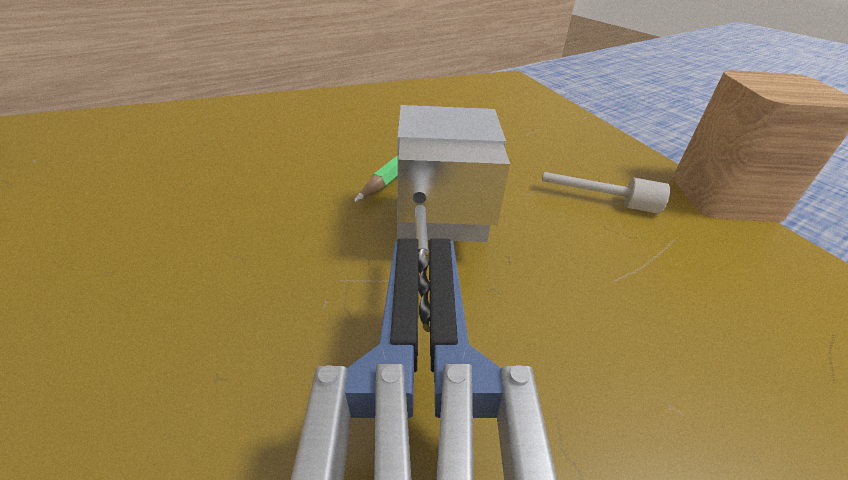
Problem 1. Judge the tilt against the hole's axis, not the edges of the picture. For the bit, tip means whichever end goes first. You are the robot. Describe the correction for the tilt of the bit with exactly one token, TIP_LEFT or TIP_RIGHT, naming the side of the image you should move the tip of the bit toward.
TIP_RIGHT
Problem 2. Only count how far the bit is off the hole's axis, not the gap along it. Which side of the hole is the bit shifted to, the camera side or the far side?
The far side, 3 mm.
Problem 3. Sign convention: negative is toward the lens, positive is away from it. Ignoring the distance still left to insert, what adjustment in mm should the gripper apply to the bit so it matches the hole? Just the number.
-3
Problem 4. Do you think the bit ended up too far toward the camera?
No
